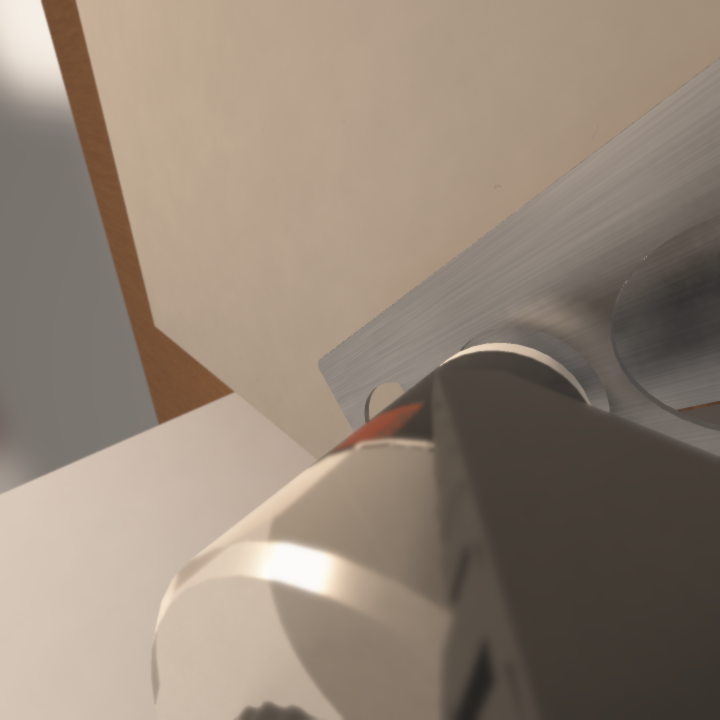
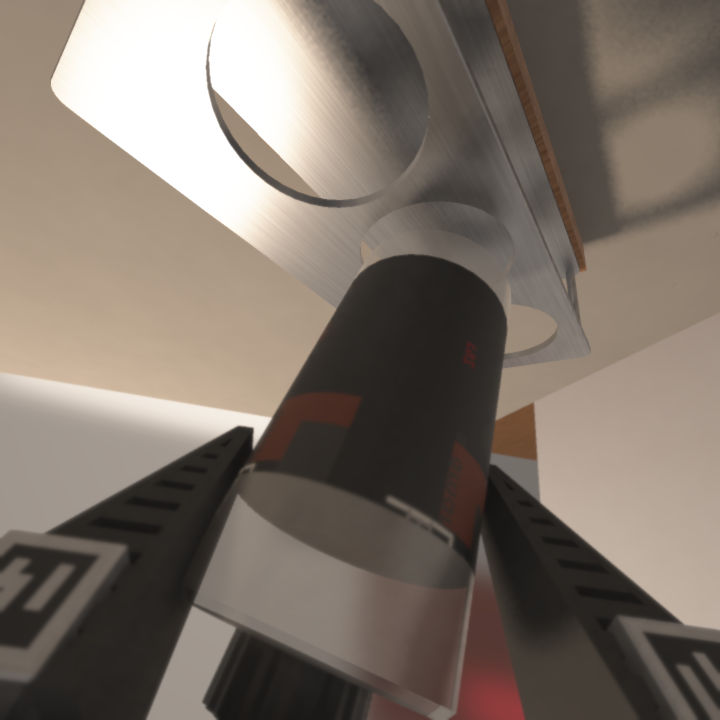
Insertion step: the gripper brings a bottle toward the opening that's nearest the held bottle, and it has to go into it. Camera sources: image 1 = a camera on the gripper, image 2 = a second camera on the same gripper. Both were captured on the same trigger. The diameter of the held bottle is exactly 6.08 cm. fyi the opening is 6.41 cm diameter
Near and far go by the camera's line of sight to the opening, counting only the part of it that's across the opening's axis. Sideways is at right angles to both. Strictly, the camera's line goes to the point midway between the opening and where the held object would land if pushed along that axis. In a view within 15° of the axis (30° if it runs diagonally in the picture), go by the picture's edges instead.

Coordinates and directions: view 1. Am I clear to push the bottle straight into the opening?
No. Swing the bottle's tail end 8 degrees left and 18 degrees to the far side, pivoting on its leading end. Then guide it straight in.
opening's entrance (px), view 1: (518, 401)
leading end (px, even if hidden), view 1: (500, 420)
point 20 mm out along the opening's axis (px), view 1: (497, 423)
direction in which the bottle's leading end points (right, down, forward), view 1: [0.45, -0.19, 0.87]
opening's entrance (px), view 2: (433, 262)
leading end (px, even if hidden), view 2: (431, 296)
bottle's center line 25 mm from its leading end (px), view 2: (416, 337)
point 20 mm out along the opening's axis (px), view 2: (431, 301)
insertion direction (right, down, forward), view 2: [0.13, -0.90, 0.41]
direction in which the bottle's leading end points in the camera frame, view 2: [0.34, -0.72, 0.61]
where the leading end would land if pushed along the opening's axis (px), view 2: (433, 261)
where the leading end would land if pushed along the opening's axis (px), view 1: (518, 401)
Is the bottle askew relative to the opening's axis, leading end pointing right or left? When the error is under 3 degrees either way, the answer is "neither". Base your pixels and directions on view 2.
right
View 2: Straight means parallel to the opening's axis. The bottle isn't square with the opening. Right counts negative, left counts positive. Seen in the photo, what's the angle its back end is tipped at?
10°
